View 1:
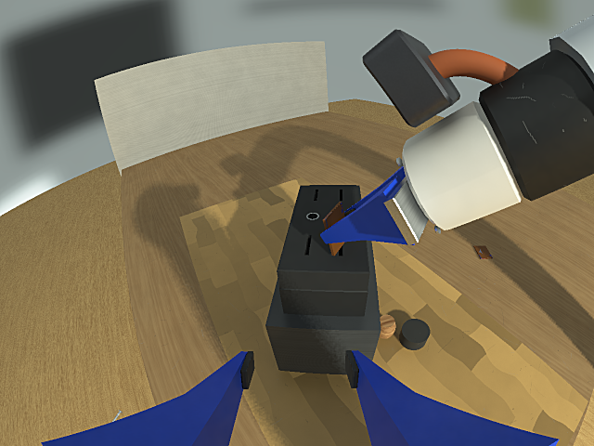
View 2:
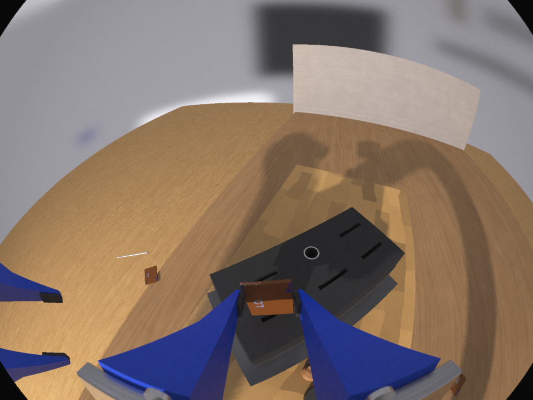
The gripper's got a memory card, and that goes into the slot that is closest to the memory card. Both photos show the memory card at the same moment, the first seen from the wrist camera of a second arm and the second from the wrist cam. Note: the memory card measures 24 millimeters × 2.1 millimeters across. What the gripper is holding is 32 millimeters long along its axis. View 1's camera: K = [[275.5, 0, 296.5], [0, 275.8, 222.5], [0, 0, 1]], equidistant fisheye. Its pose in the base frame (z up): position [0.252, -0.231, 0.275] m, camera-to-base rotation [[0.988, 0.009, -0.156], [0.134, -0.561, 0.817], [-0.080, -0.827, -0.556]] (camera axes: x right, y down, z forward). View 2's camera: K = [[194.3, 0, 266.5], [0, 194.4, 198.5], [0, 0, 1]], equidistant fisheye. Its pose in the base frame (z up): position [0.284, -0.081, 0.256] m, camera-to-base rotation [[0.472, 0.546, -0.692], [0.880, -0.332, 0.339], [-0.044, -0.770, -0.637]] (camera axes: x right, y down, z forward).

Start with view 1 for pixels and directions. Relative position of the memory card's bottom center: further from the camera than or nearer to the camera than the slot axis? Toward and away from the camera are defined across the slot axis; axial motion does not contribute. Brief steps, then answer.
View 1: bottom at (340, 245), slot at (340, 245)
View 2: bottom at (272, 313), slot at (280, 310)
Let g be the gap along the axis, d the offset away from view 1's camera, and s the offset to the right in view 1
s ≈ 0.1 mm
In view 1 it looks -0.5 mm out along the axis: 0.78 g + 0.63 d = -0.5
In view 2 it looks -4.3 mm across the axis (right is positive): 0.85 d + 0.53 s = -4.3
Solving: g = 3.5 mm, d = -5.1 mm
Answer: nearer
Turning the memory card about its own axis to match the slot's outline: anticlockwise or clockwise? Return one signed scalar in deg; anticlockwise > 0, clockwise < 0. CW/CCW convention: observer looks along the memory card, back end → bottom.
28
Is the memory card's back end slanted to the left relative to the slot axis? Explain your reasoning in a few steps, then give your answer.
Bottom at (340, 245)
30 mm back along its center line: (333, 212)
If it were straight, that would be at (341, 212)
The difference has a component of 8.4 px to the left
At about 1.42 px/mm, that's 8.4 / 1.42 = 5.9 mm
Its back end leans asin(5.9 / 30) = 11° that way, so its bottom points to the right
Answer: yes
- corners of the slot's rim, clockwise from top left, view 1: (339, 235), (342, 235), (342, 255), (338, 255)
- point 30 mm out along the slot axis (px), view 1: (341, 212)
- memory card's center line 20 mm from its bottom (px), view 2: (268, 296)
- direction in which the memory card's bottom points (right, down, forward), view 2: [0.13, 0.87, 0.48]
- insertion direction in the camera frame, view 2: [0.04, 0.77, 0.64]
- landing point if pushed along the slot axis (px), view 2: (272, 314)
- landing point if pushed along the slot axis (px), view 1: (340, 249)
